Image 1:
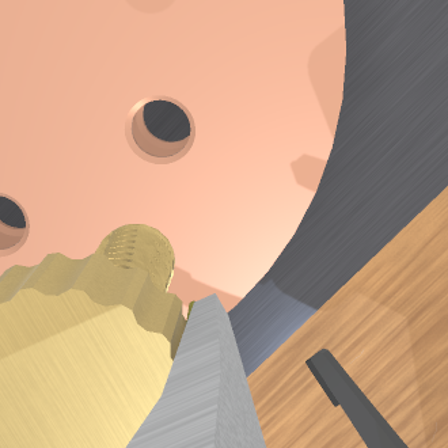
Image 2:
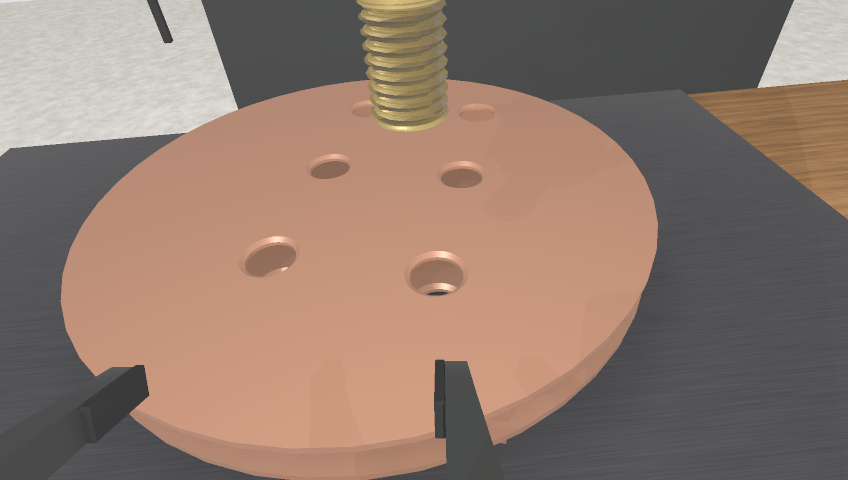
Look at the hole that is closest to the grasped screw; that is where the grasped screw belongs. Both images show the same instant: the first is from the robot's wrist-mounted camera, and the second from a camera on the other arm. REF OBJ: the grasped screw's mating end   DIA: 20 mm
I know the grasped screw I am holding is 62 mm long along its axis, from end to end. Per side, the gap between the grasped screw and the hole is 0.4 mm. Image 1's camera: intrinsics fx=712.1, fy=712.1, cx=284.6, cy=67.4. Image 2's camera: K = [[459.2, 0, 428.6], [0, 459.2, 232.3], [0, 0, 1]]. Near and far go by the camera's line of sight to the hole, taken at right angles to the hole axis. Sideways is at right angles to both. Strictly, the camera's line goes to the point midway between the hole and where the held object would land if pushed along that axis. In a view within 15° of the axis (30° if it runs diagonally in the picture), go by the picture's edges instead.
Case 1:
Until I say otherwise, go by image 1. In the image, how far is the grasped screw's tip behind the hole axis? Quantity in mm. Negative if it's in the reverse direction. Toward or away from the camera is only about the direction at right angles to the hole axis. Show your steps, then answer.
Image 1: tip at (137, 258), hole at (160, 130)
Image 2: tip at (410, 116), hole at (436, 272)
Let g be the gap along the axis, d the offset away from image 1's camera, and s the offset to the right in image 1
s ≈ 13.5 mm
In image 1 it looks 29.6 mm out along the axis: 0.31 g + 0.95 d - 0.08 s = 29.6
In image 2 it looks 40.7 mm out along the axis: 0.71 g - 0.2 d - 0.68 s = 40.7
Solving: g = 72.7 mm, d = 8.6 mm
Final answer: 8.6
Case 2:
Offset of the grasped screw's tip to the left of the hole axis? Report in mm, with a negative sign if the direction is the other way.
-13.5
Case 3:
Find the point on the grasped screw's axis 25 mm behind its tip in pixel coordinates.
(112, 308)
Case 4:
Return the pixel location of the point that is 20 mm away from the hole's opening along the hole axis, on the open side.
(148, 146)
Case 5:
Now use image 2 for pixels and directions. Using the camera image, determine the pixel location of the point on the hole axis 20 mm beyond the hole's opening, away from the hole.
(434, 232)
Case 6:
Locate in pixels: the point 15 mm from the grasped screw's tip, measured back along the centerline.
(405, 57)
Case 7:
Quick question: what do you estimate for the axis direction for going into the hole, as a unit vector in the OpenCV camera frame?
[0.05, 0.77, 0.64]
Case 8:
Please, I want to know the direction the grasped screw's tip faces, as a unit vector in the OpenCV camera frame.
[0.05, 0.77, 0.64]
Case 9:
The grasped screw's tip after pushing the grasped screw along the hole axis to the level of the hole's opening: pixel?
(426, 303)
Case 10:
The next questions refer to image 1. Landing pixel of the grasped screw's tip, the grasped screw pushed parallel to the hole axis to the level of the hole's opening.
(181, 168)
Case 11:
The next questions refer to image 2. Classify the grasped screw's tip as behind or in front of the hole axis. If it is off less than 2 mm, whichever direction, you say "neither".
in front
